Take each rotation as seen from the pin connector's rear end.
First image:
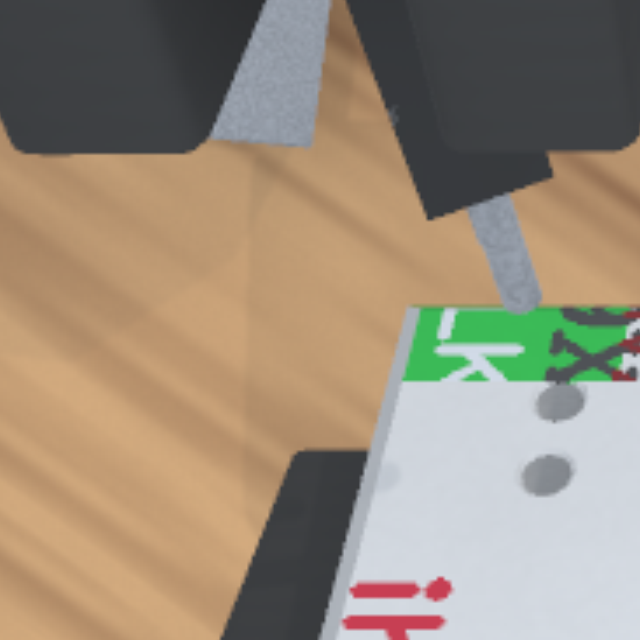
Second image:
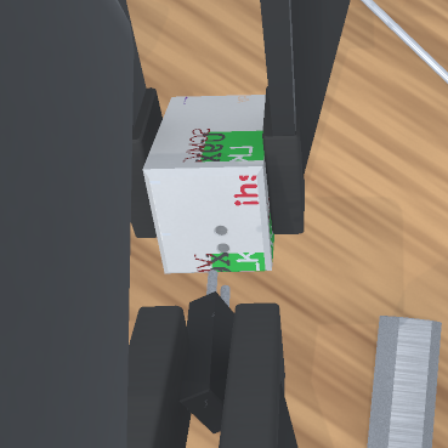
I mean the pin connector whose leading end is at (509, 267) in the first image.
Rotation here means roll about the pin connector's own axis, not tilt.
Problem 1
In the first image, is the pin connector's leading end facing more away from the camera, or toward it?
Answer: Away
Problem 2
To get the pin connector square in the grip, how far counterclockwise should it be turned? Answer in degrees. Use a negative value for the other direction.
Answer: -24.8
